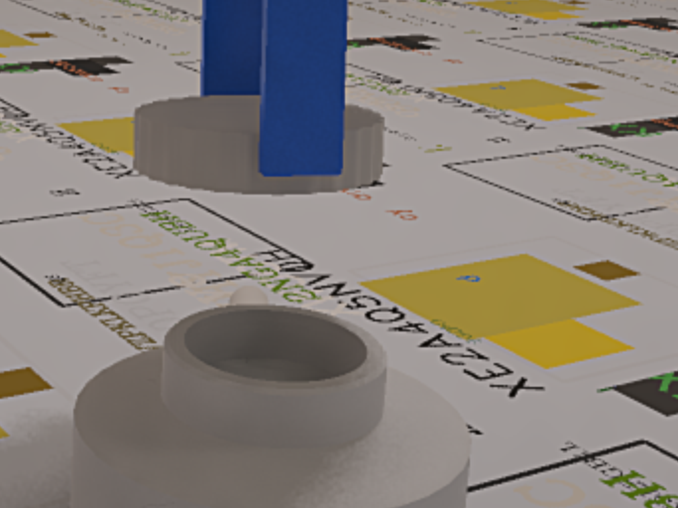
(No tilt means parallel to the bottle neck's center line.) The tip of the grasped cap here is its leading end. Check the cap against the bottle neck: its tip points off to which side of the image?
Right
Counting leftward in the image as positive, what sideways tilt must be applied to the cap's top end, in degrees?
-2°
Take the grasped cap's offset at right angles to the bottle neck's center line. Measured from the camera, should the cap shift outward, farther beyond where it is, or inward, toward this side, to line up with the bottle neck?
Inward
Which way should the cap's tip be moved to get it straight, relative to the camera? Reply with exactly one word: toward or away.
away
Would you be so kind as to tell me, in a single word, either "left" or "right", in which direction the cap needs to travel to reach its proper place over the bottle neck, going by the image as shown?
right
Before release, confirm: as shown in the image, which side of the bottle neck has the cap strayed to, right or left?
Left
